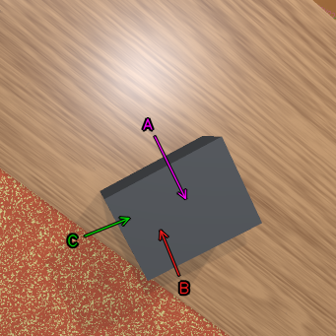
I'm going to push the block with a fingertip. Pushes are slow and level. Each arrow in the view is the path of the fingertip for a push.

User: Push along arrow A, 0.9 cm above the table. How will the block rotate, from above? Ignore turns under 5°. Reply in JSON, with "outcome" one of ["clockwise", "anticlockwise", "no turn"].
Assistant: {"outcome": "clockwise"}
